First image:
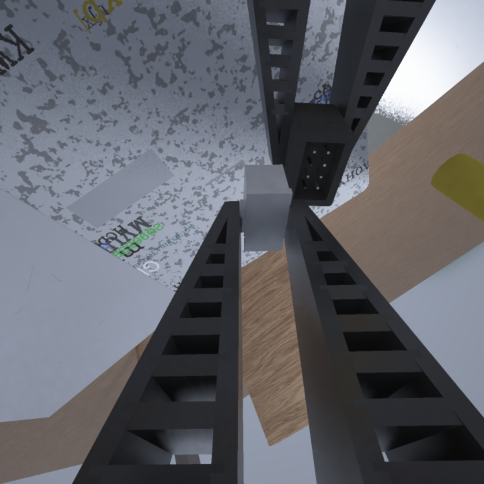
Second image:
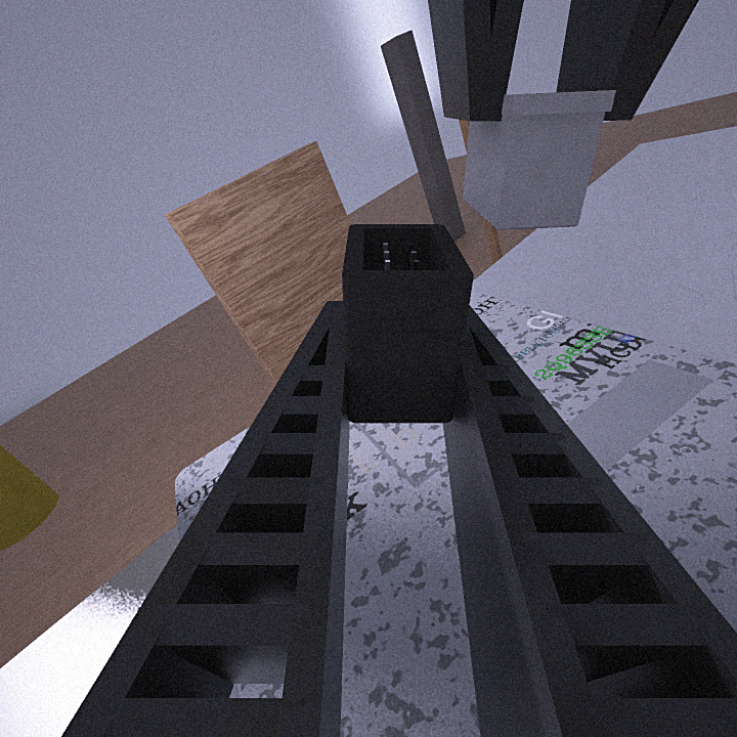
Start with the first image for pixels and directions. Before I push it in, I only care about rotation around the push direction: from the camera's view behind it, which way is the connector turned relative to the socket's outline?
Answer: Counterclockwise
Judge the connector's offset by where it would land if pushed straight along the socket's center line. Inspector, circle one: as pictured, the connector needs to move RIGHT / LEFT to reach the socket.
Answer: Right
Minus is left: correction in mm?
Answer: 17.9 mm
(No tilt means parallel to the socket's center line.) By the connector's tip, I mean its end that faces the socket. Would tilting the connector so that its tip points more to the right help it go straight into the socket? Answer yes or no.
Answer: yes
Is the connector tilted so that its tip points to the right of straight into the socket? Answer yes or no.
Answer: no
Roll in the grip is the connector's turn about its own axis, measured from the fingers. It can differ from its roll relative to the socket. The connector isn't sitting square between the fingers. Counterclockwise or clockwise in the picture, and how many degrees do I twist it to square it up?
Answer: Counterclockwise, 2.8°
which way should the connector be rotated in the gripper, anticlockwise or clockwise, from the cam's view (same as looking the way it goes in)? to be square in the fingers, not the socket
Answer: anticlockwise
